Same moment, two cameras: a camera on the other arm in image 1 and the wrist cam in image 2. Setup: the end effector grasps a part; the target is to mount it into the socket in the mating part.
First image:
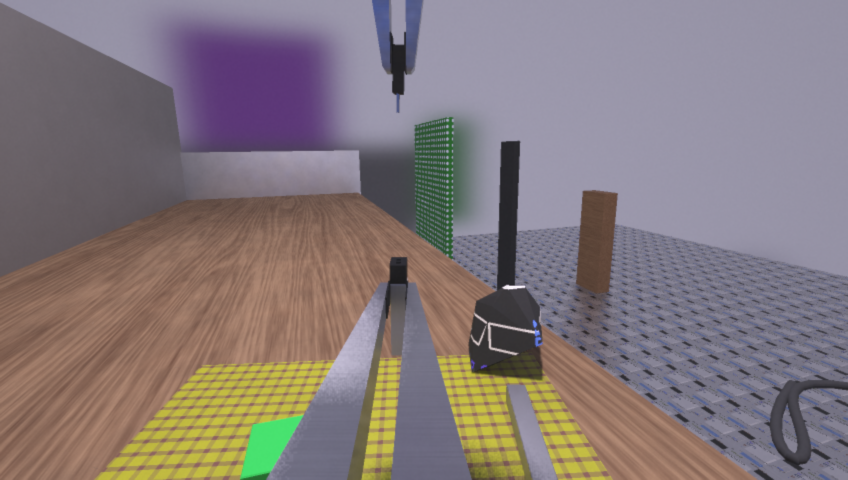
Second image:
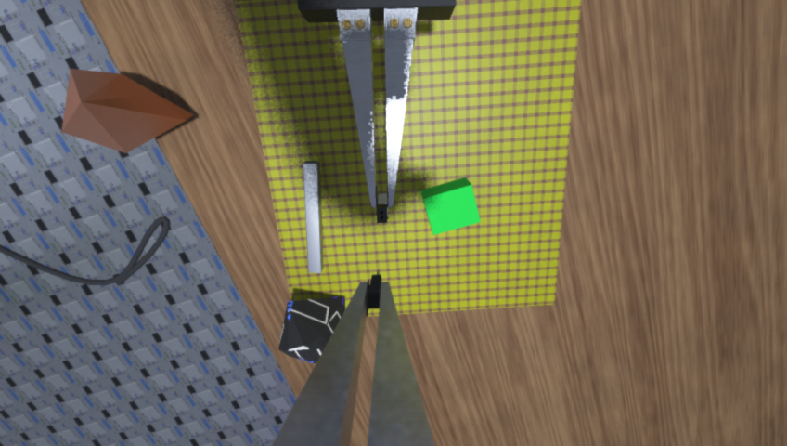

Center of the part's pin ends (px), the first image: (397, 112)
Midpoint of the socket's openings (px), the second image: (381, 215)
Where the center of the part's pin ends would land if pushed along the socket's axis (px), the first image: (400, 250)
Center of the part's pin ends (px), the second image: (378, 275)
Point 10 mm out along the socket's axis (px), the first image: (398, 238)
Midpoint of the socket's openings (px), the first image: (398, 261)

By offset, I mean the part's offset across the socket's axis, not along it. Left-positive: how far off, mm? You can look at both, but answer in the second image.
-2.1 mm

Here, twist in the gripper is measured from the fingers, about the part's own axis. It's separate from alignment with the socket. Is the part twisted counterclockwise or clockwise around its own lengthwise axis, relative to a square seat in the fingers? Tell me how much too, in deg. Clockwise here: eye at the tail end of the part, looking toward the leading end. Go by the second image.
Unclear from this view: somewhere between 28° clockwise and 7° counterclockwise. A closer look or another angle would help.
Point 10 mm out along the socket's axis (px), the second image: (381, 219)

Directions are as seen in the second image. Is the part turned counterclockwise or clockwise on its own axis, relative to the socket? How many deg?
Unclear from this view: probably between 19° clockwise and 17° counterclockwise. A closer look or another angle would help.
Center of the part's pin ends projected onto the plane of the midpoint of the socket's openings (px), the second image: (382, 235)
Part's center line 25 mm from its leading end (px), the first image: (399, 47)

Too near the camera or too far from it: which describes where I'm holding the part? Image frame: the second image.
Too far from it.

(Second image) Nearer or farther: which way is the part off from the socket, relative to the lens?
Farther

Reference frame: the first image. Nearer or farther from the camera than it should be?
farther
